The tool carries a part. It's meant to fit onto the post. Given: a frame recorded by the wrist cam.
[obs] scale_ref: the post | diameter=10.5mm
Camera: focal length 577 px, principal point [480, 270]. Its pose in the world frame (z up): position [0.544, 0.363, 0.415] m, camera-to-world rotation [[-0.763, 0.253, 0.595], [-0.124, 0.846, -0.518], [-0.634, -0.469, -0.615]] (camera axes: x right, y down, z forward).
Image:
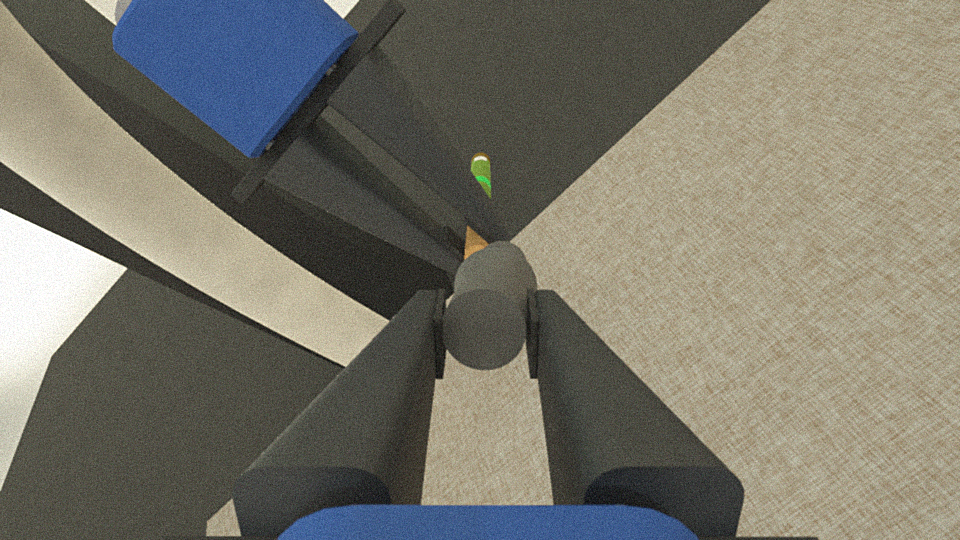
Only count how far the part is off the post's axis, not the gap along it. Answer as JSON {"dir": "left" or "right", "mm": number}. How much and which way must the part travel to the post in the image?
{"dir": "left", "mm": 9.3}
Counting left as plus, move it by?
9.3 mm
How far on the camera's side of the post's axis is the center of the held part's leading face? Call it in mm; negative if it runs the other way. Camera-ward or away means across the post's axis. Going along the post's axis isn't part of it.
-0.6
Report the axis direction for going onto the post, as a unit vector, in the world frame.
[0.44, -0.81, -0.39]
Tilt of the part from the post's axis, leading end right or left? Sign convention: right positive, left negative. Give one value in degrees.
5
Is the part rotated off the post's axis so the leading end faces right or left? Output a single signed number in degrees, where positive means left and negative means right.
-5
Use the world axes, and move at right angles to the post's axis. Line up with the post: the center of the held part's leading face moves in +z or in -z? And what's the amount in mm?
6.2 mm +z
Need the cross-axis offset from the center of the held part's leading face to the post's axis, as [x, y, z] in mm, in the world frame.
[7.0, 0.9, 6.2]
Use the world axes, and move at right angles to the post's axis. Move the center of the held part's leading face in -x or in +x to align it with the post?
+x
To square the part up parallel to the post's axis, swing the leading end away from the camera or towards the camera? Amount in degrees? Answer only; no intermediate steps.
10° towards
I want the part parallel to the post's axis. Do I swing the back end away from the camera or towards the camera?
away
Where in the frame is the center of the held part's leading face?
[502, 265]
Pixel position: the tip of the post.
[477, 257]
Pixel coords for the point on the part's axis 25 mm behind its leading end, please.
[497, 282]
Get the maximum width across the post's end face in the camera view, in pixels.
27
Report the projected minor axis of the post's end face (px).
25
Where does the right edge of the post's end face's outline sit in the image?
[491, 257]
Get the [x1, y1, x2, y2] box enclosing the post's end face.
[464, 245, 491, 269]
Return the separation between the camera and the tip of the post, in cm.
22.7 cm
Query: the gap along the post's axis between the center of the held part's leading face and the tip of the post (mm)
7.1
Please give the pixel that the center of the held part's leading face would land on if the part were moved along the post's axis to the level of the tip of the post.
[501, 258]
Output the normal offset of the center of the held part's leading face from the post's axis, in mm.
9.4
